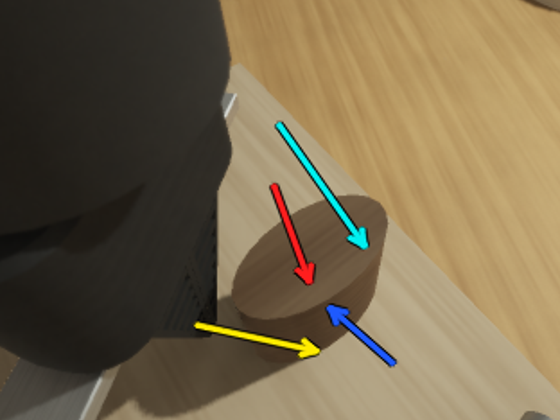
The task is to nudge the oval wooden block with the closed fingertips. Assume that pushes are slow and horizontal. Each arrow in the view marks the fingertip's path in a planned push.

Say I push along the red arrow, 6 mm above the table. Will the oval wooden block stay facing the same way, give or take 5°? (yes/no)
yes
